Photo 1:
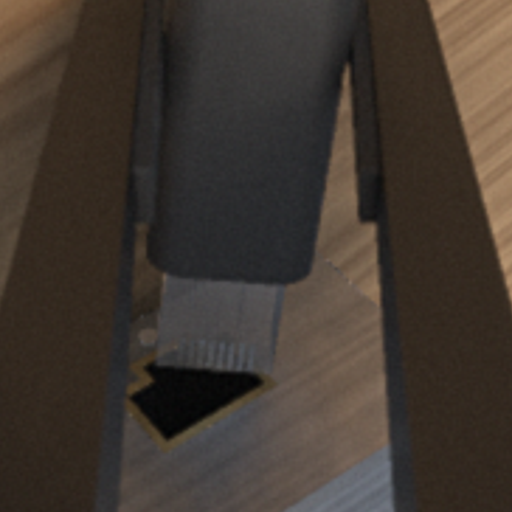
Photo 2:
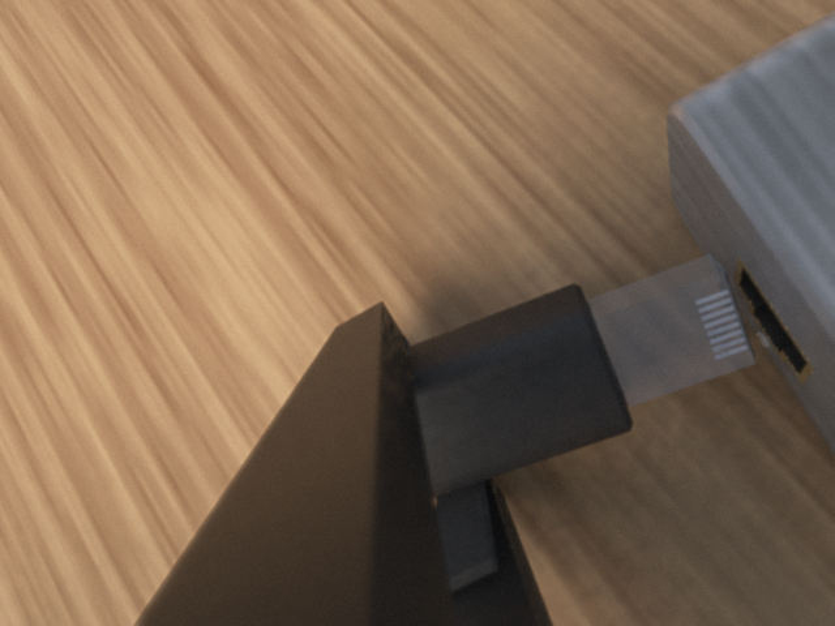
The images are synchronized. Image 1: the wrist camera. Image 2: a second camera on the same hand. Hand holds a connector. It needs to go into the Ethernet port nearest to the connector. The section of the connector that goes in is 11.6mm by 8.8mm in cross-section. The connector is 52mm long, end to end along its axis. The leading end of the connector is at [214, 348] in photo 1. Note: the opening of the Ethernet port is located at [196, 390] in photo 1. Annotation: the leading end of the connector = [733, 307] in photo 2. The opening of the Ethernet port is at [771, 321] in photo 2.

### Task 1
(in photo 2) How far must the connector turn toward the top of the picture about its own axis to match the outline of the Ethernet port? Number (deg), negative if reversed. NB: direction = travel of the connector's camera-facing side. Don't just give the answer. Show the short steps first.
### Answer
Across its tip, its midline runs from [718, 261] to [748, 351]
Matched to the Ethernet port, that would run from [713, 262] to [755, 354]
So it's rolled about 37° toward the bottom of the picture
Answer: +37
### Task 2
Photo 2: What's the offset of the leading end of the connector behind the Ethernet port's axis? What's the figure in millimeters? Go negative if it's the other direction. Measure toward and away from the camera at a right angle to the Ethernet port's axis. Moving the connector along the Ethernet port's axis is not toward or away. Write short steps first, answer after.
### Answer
Photo 2: tip at [733, 307], Ethernet port at [771, 321]
Photo 1: tip at [214, 348], Ethernet port at [196, 390]
Let g be the gap along the axis, d the offset away from photo 2's camera, and s the offset downward in photo 2
s ≈ -3.2 mm
In photo 2 it looks 2.6 mm out along the axis: 0.98 g + 0.2 d = 2.6
In photo 1 it looks 4.1 mm out along the axis: 0.63 g + 0.71 d - 0.31 s = 4.1
Solving: g = 2.1 mm, d = 2.5 mm
Answer: +2.5
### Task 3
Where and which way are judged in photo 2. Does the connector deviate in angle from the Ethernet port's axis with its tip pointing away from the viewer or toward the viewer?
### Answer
Toward
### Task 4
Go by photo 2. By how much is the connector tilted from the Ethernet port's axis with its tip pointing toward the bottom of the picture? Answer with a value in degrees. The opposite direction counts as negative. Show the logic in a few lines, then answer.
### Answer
Tip at [733, 307]
30 mm back along its center line: [487, 396]
If it were straight, that would be at [500, 429]
The difference has a component of 35.5 px toward the top of the picture
At about 8.43 px/mm, that's 35.5 / 8.43 = 4.2 mm
Its back end leans asin(4.2 / 30) = 8° that way, so its tip points toward the bottom of the picture
Answer: +8
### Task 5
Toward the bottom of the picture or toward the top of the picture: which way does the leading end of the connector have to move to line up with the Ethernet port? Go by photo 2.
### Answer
Down
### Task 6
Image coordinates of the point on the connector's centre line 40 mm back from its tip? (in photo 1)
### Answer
[257, 19]
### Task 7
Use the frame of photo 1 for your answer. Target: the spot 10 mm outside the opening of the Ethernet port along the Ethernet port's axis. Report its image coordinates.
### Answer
[194, 323]
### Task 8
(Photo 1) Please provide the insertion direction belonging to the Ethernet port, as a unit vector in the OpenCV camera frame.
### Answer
[0.00, 0.78, 0.63]
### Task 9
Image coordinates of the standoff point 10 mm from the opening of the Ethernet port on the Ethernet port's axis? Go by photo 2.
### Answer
[687, 364]
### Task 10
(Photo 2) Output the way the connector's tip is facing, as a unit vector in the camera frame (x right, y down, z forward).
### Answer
[0.91, -0.36, -0.22]
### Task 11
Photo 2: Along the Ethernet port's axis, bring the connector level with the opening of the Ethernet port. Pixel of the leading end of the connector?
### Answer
[751, 298]
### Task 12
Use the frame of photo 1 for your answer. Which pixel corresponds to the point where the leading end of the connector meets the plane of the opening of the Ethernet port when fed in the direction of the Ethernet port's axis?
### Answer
[214, 362]
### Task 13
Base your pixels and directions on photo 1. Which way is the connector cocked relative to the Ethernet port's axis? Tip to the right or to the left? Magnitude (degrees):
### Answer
Left, 7°
